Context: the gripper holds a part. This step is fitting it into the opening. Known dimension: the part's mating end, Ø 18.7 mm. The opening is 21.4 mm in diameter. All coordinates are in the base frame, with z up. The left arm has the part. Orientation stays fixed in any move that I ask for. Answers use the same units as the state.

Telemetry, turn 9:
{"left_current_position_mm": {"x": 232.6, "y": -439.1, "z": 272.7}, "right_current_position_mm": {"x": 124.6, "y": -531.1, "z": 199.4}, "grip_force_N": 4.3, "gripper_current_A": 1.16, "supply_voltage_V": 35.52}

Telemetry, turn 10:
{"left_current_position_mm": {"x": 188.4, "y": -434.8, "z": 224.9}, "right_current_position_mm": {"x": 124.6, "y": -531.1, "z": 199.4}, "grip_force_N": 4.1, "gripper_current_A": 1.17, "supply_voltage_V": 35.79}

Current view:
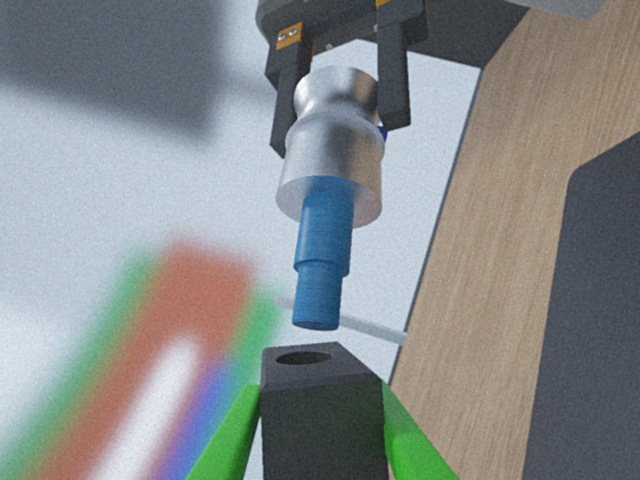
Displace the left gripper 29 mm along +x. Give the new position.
{"x": 217.4, "y": -434.8, "z": 224.9}
